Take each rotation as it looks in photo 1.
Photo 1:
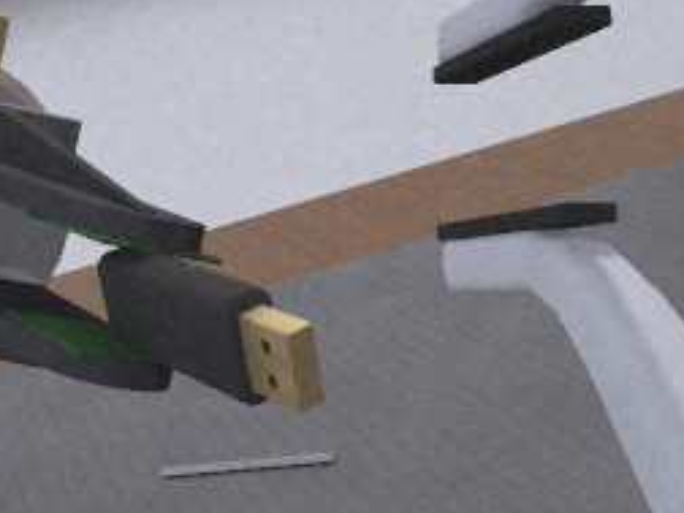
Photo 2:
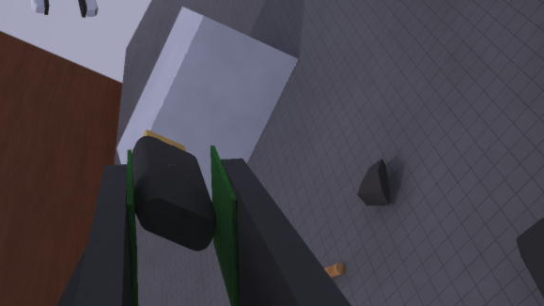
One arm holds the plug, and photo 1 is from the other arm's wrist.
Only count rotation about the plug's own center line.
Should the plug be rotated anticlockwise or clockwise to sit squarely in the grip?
Clockwise
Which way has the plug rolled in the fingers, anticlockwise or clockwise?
Anticlockwise
